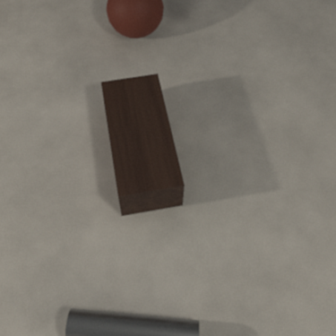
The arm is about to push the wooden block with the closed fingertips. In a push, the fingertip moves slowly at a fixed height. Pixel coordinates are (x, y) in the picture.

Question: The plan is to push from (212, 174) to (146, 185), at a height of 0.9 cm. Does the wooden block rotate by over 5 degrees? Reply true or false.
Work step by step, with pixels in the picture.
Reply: In the picture, it goes mostly left.
The center of mass is at (140, 141). Projected to the push's height, it's at (140, 147).
The push's line passes below the center of mass.
Pushing left, below the center of mass, turns it clockwise.
Answer: true
